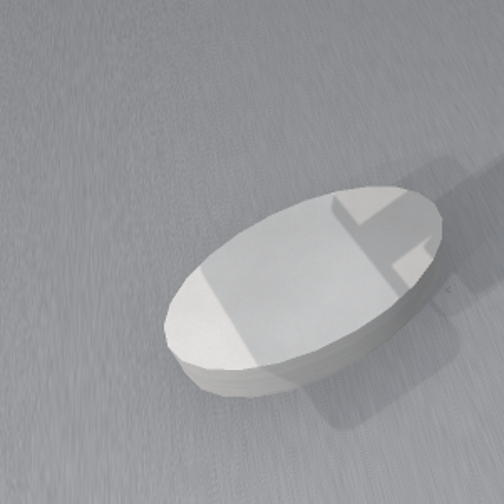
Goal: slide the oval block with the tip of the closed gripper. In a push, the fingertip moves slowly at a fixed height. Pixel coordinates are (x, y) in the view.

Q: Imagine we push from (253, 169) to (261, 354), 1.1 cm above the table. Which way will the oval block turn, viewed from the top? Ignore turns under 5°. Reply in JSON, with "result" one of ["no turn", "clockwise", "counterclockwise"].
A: {"result": "counterclockwise"}
